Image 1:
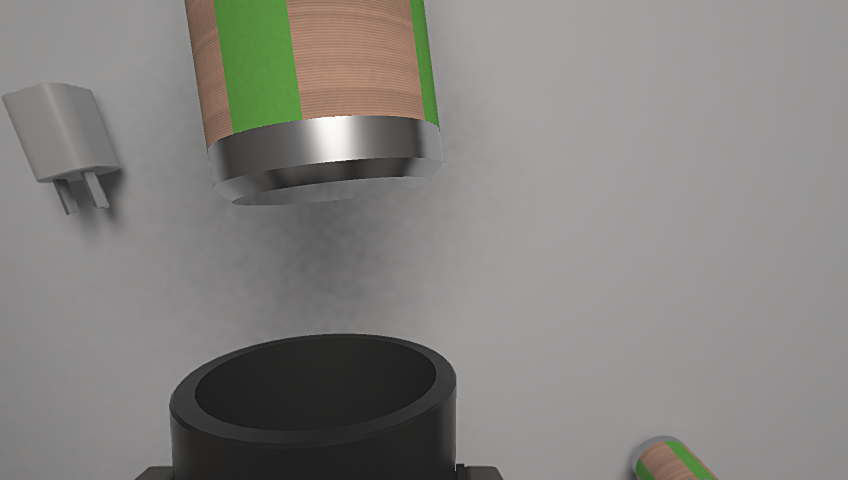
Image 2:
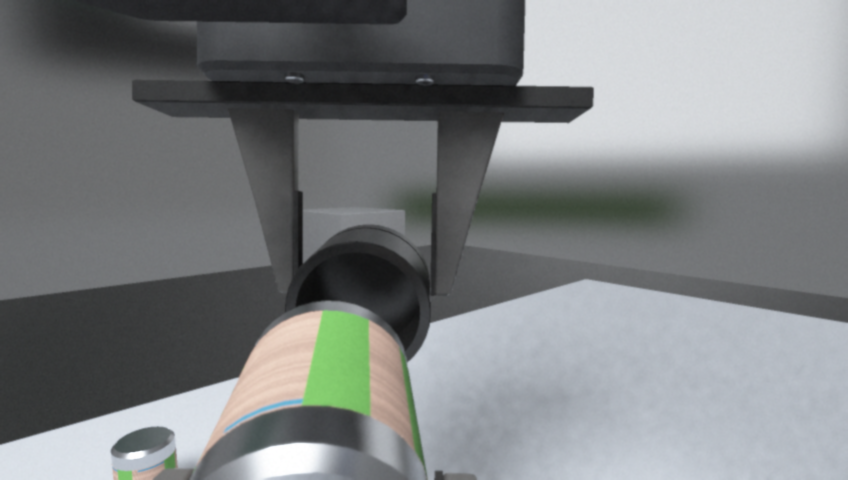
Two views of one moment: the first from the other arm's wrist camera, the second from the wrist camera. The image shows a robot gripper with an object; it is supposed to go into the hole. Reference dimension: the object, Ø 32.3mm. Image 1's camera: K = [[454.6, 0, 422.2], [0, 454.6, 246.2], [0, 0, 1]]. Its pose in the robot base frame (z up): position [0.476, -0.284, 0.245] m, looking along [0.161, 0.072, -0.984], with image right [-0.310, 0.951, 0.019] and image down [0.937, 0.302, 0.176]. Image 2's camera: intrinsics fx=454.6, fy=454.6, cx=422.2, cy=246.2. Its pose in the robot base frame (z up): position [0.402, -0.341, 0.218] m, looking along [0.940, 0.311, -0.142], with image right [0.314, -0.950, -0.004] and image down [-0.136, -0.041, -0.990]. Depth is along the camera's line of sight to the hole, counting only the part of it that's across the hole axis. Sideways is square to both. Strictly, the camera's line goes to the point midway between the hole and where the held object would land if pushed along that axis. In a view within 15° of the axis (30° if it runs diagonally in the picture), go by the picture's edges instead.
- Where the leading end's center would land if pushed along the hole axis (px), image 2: [350, 322]
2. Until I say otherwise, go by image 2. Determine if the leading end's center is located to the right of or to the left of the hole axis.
Left
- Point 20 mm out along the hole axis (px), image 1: [318, 236]
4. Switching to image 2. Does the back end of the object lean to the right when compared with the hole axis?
Yes
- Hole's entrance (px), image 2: [357, 313]
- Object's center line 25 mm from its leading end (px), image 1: [311, 18]
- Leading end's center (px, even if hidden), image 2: [330, 368]
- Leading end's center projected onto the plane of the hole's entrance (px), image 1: [339, 365]
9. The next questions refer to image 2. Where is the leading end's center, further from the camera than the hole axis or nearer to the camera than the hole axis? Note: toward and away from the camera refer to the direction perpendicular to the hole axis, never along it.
Further
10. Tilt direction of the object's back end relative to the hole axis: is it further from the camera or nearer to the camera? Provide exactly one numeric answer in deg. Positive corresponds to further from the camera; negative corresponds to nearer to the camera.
+0.3
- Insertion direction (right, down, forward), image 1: [0.00, 0.99, 0.11]
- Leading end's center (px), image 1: [335, 192]
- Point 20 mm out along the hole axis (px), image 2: [344, 344]
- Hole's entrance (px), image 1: [322, 372]
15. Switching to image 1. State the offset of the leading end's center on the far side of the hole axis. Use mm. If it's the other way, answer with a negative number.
+2.2
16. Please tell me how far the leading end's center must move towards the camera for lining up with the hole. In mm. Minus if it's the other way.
+2.2
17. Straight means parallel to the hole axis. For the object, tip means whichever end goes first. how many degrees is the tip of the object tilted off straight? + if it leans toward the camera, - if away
+4.8°
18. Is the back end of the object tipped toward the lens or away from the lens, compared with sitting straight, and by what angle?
Away from the lens, 4.8°
